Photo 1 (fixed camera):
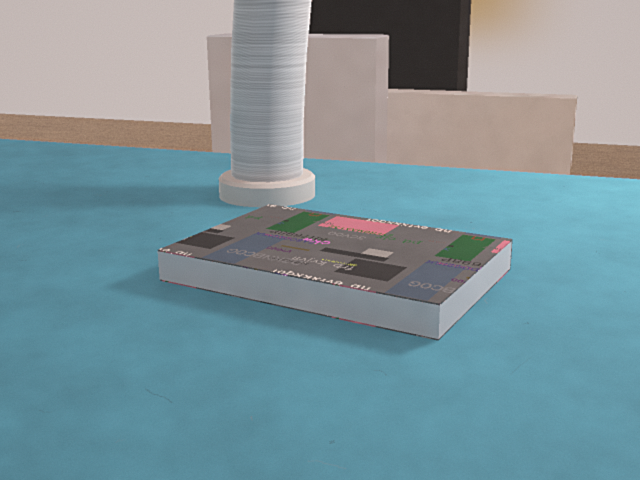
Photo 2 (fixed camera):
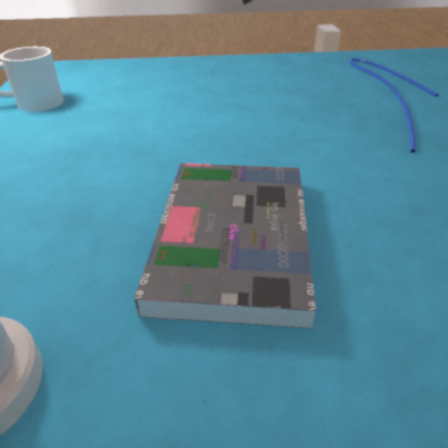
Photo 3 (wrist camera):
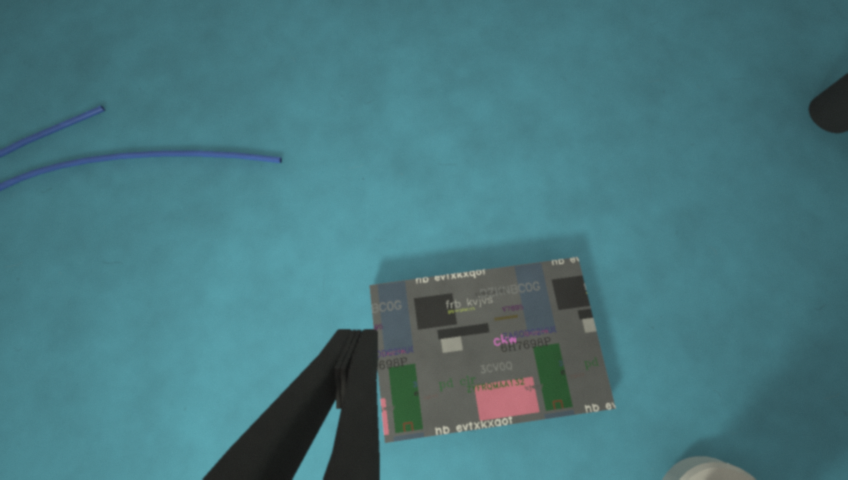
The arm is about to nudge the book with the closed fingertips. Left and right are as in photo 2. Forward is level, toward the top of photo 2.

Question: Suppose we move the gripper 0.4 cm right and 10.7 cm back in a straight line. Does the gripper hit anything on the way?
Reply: No.
